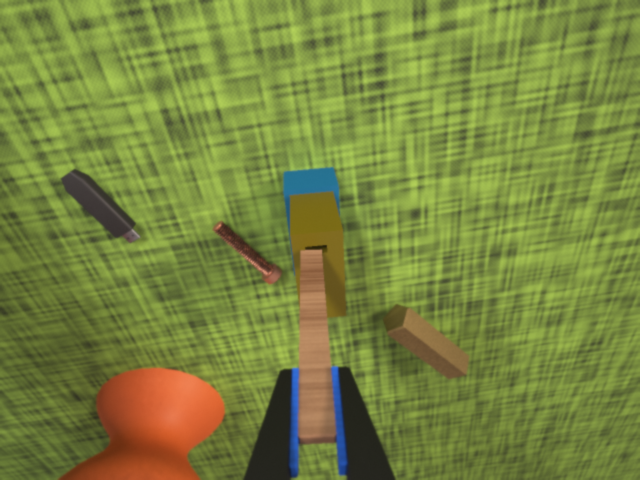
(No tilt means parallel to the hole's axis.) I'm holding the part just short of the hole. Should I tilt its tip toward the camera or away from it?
Toward the camera.
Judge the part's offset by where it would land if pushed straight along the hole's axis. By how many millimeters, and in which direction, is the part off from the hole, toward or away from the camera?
1.1 mm away from the camera
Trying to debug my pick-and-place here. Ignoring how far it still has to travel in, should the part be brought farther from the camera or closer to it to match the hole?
Closer
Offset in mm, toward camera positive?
-1.1 mm
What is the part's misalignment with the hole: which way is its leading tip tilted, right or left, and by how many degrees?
Right, 2 degrees
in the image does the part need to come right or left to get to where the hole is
right
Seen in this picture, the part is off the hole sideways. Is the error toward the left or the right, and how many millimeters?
Toward the left, 2.3 mm
